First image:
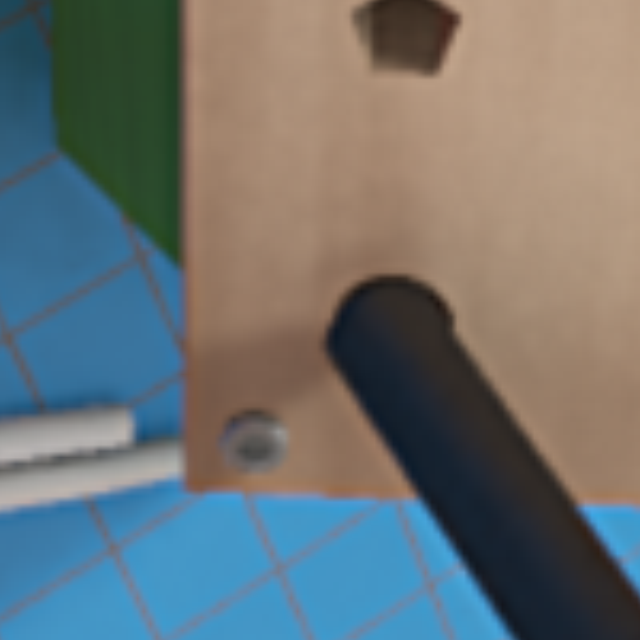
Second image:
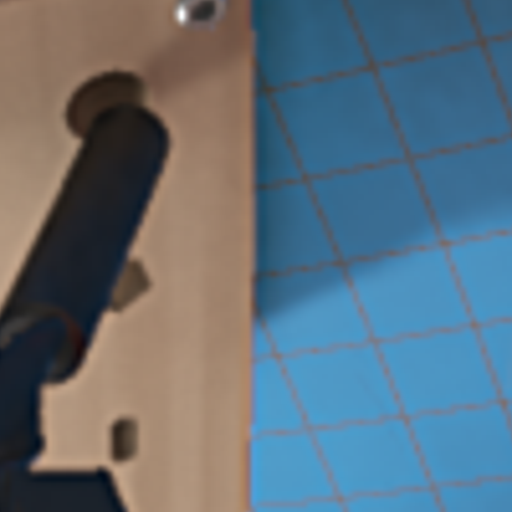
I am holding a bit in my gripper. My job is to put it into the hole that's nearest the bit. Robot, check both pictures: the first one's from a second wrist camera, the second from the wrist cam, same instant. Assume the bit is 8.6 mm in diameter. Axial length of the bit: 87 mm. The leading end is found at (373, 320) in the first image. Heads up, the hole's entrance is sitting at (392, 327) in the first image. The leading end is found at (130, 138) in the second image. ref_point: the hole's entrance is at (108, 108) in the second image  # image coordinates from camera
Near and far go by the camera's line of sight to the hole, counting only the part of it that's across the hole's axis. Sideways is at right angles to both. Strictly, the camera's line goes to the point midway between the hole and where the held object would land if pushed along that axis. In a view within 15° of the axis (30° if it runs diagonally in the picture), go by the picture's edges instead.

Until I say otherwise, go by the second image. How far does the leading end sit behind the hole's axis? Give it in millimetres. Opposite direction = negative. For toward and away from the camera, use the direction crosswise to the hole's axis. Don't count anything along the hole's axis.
2.5
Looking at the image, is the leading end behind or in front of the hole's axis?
behind
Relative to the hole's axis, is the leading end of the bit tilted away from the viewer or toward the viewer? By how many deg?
19 deg away
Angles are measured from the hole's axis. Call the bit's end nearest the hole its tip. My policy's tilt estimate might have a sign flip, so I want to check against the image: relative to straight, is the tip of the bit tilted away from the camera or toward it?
The tip is tilted away from the camera.
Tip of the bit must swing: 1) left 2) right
1
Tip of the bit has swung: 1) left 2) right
2
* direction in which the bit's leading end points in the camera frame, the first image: [-0.42, -0.50, 0.76]
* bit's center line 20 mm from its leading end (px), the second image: (86, 237)
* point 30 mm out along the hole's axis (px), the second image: (193, 298)
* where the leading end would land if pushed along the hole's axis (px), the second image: (123, 122)
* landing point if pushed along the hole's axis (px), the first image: (374, 301)
